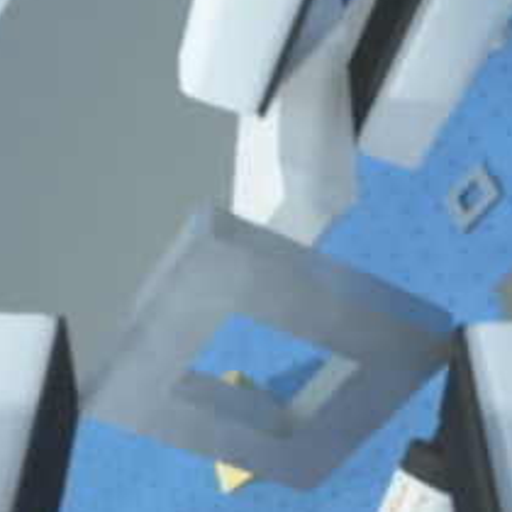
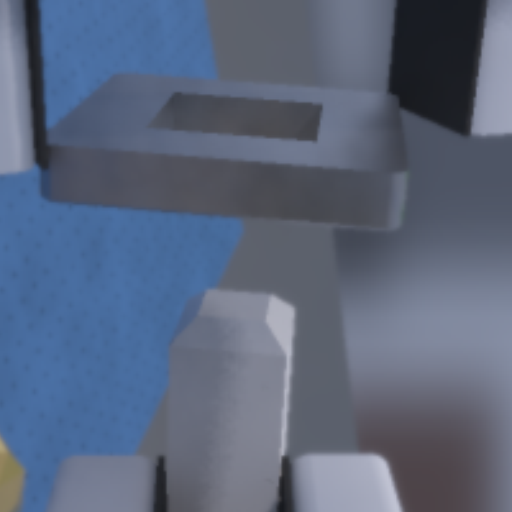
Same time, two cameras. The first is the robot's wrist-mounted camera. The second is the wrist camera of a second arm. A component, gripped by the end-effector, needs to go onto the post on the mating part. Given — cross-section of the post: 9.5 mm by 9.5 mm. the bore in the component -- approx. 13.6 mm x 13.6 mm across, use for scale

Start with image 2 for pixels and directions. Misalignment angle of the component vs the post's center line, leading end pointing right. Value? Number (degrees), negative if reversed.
-1
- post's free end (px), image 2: (235, 304)
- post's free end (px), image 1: (294, 225)
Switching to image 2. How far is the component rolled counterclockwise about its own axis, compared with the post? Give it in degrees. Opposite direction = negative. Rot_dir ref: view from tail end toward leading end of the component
0
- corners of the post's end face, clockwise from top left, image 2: (207, 289), (271, 294), (265, 320), (197, 315)
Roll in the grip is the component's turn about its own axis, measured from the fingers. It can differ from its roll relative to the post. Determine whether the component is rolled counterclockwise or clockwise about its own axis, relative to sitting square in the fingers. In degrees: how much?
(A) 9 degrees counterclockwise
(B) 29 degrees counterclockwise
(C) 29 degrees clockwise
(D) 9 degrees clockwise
C
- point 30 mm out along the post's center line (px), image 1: (294, 479)
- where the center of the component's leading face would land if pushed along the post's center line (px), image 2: (233, 268)
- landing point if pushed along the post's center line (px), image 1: (265, 277)
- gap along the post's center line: 9 mm
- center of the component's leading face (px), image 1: (262, 344)
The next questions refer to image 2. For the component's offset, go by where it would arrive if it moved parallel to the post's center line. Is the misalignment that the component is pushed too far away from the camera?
Yes
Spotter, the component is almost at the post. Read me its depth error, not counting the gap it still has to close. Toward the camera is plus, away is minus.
-8 mm
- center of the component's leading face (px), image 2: (237, 167)
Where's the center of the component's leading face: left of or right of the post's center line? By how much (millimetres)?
0 mm
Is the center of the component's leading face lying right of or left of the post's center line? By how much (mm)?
0 mm
